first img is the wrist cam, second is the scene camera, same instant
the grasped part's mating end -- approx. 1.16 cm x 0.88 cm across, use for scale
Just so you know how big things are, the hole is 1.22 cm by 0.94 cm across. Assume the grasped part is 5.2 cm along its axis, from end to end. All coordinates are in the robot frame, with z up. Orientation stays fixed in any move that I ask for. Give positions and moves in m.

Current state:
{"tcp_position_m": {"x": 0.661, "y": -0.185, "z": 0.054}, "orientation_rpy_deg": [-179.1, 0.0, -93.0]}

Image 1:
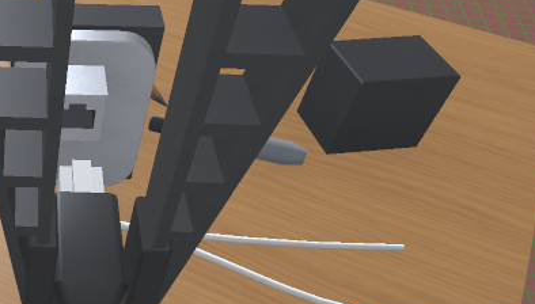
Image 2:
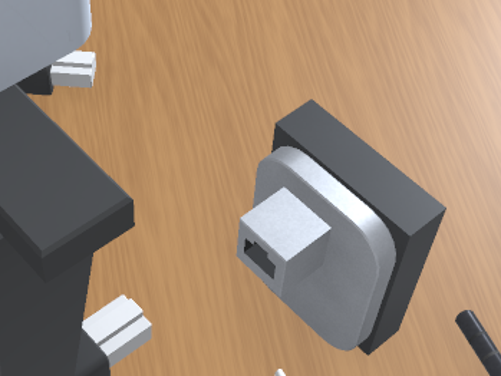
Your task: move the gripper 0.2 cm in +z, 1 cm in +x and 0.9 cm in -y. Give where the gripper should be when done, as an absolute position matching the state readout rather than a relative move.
{"x": 0.671, "y": -0.194, "z": 0.056}
